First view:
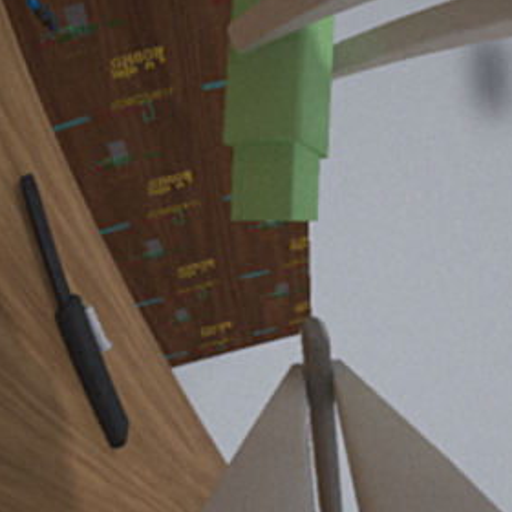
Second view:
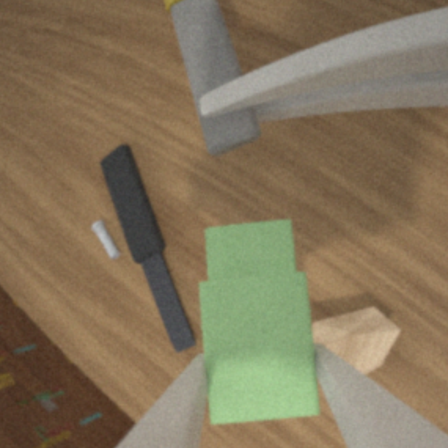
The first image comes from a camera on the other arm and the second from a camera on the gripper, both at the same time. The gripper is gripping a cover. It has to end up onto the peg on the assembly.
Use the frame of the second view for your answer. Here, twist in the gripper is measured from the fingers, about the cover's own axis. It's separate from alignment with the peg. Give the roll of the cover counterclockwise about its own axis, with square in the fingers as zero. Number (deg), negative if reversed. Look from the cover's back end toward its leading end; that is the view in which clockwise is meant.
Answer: 3
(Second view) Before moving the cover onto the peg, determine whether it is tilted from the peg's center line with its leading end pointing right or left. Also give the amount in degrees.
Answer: Right, 10°
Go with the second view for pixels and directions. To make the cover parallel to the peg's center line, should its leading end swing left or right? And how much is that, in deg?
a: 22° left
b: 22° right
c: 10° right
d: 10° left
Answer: d
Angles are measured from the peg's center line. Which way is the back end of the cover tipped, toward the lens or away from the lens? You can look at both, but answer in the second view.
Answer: Toward the lens
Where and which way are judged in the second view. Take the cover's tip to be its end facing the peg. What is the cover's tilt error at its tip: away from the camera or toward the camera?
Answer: The tip is off by 4° away from the camera.
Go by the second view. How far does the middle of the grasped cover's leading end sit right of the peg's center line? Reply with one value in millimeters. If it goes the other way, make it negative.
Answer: -3
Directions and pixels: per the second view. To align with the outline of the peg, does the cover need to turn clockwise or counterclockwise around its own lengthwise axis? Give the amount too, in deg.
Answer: Counterclockwise, 18°
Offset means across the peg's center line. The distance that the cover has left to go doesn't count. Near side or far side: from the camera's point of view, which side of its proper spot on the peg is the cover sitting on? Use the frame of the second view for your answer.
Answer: Far side
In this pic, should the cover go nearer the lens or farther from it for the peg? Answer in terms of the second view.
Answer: Nearer
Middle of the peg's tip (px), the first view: (313, 326)
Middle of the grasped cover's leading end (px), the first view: (277, 220)
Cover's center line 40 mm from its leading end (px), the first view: (285, 49)
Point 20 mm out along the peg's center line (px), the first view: (306, 240)
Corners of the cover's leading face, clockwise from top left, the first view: (229, 219), (292, 220), (318, 221), (266, 220)
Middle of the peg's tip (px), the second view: (235, 146)
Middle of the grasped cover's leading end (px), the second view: (249, 230)
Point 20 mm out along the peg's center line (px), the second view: (253, 207)
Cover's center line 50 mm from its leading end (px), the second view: (264, 403)
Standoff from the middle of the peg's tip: 24 mm
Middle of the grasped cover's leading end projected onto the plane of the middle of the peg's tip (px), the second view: (228, 158)
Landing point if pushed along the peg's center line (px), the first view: (287, 322)
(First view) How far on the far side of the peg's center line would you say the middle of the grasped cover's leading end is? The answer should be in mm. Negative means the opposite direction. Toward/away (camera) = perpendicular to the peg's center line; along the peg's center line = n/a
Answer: 5
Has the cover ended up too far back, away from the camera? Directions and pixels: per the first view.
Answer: Yes
